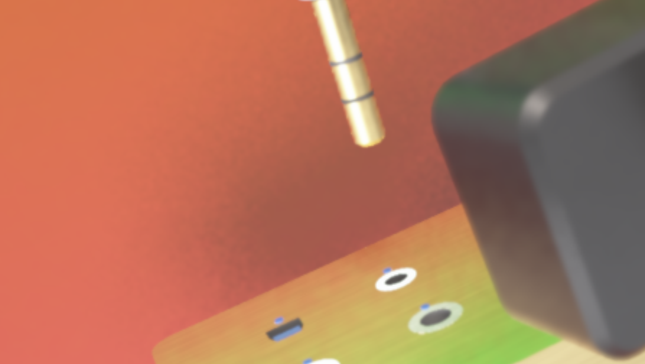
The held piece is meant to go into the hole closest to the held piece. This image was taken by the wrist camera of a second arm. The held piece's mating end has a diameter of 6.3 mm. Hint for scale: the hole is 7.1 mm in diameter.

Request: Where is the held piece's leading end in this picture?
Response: (371, 142)
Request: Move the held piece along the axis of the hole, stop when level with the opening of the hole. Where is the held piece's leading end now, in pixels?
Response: (438, 326)
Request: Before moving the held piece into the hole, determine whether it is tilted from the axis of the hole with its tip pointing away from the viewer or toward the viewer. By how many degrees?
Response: 1° toward
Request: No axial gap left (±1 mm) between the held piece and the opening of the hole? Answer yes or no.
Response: no
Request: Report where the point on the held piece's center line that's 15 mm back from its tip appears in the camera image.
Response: (348, 68)
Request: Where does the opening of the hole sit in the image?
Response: (435, 317)
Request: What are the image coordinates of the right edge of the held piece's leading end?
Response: (382, 138)
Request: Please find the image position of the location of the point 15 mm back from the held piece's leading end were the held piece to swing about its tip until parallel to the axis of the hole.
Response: (345, 69)
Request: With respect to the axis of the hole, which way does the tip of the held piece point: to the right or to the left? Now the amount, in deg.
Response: 3° left
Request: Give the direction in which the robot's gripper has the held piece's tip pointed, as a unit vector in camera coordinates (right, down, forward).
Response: [0.26, 0.90, 0.36]
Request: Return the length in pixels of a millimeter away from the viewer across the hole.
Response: 2.1
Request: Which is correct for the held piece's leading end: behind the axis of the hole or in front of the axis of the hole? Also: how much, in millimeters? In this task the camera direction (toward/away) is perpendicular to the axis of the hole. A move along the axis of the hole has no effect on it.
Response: 4.4 mm in front
